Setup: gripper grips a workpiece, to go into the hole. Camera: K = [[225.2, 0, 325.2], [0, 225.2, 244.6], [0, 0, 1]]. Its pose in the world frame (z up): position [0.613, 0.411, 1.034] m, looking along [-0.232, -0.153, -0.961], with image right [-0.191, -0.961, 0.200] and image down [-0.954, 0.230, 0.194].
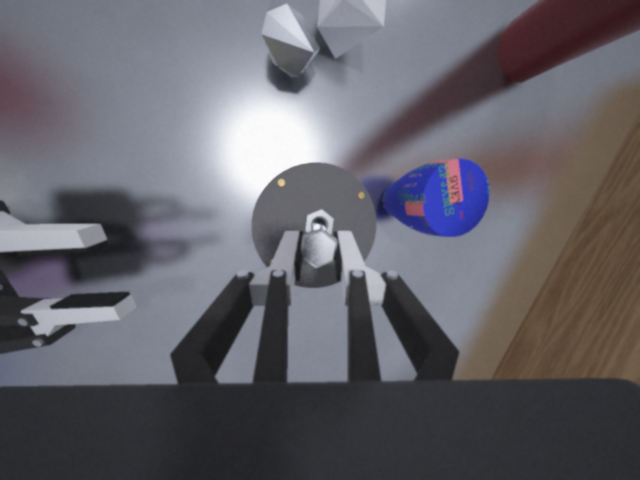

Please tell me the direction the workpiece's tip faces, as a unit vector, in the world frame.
[-0.04, -0.16, -0.99]
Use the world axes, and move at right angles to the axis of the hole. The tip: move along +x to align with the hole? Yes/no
yes
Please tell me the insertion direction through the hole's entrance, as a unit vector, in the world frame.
[0.00, 0.00, -1.00]
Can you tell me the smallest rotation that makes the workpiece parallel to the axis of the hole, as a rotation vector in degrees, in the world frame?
[9, -2, 0]
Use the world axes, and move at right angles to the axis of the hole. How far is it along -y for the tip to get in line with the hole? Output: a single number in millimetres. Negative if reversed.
+4.6
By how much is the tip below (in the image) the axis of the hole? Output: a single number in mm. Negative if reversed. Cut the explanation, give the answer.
+3.1
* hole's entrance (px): (319, 224)
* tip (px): (318, 231)
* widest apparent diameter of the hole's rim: 14 px
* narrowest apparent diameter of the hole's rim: 14 px
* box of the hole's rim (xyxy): [312, 218, 326, 231]
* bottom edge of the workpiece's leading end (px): (318, 237)
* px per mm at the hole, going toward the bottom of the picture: 1.1
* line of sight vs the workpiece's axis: 7.5°
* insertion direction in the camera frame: [-0.20, -0.19, 0.96]
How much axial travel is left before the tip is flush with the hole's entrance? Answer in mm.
Can't tell exactly when looking along the axis: probably 1 to 23 mm. A side view would help.
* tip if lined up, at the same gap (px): (323, 227)
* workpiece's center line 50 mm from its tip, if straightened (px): (331, 241)
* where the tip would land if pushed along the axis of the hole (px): (315, 228)
